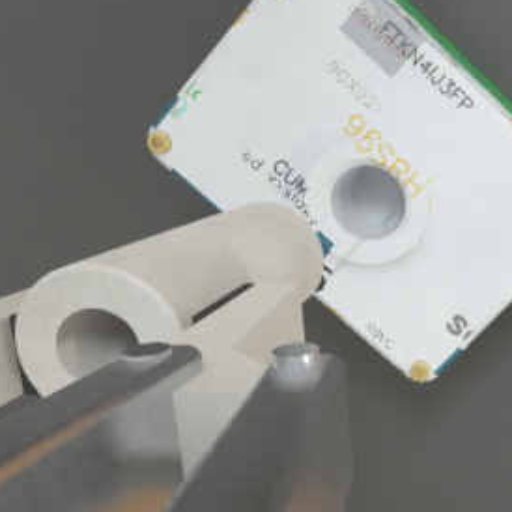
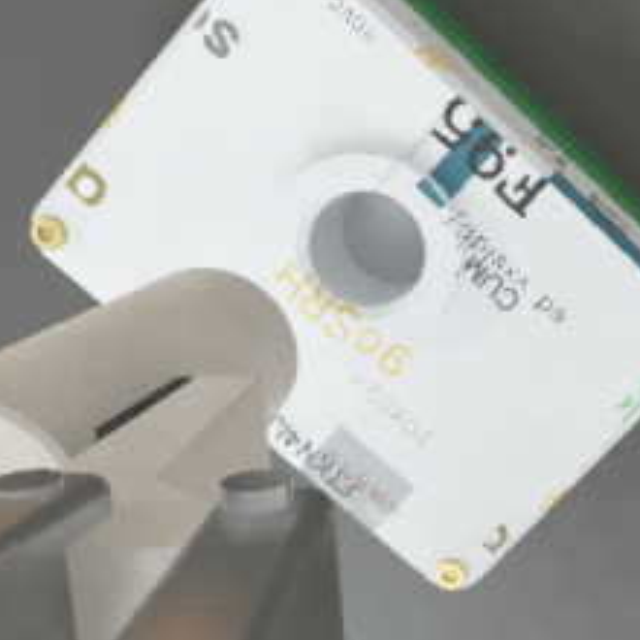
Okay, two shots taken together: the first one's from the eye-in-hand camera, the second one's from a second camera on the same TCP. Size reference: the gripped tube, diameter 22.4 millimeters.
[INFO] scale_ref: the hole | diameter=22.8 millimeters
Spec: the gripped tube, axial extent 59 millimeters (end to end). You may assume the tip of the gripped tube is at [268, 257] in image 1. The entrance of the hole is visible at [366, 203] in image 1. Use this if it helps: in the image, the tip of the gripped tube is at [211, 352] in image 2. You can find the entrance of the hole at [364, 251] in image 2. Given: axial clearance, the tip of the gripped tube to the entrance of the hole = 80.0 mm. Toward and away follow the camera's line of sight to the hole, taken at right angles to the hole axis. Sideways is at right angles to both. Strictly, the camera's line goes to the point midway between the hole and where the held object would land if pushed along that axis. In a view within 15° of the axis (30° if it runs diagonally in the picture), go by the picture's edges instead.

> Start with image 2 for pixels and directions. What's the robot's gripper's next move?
It's lined up and straight, so slide it straight in.
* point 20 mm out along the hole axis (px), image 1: [348, 213]
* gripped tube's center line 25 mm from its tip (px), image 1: [213, 287]
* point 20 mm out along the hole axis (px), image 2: [336, 269]
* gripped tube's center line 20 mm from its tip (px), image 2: [148, 395]
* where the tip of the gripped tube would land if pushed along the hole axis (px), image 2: [364, 252]
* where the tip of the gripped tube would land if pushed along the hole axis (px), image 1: [366, 203]
